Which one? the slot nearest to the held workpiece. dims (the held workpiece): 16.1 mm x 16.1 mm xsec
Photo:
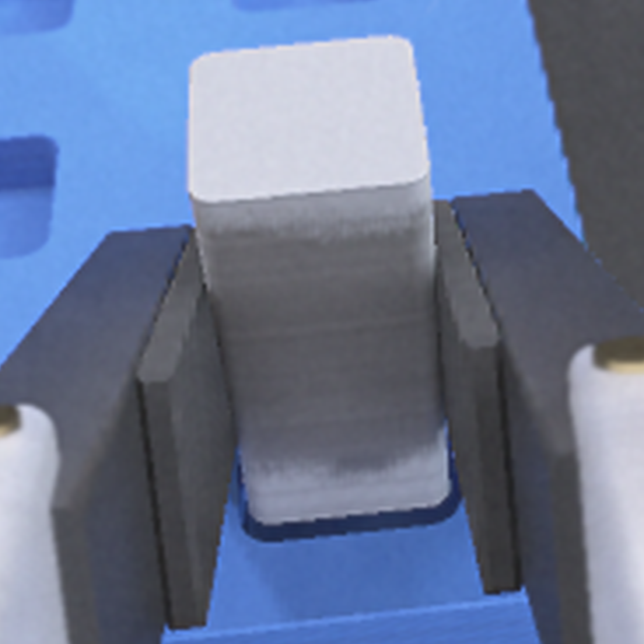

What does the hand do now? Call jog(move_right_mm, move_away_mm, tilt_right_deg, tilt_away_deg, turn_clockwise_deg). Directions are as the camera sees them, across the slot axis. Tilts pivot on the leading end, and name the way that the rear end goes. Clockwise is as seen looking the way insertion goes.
jog(0.0, 0.1, 0, 0, 0)
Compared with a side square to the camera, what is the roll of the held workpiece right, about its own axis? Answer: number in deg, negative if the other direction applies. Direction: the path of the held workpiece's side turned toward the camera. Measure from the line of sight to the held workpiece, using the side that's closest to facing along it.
-2
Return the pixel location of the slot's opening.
[345, 444]
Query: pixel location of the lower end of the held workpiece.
[344, 436]
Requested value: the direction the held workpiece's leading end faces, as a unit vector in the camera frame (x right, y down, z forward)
[0.05, 0.75, 0.66]
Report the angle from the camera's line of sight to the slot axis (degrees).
39°
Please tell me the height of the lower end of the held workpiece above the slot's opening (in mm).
1 mm
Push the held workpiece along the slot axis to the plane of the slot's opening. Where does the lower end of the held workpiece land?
[345, 445]
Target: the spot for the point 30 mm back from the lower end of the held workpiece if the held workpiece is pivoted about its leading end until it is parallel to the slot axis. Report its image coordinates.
[310, 166]
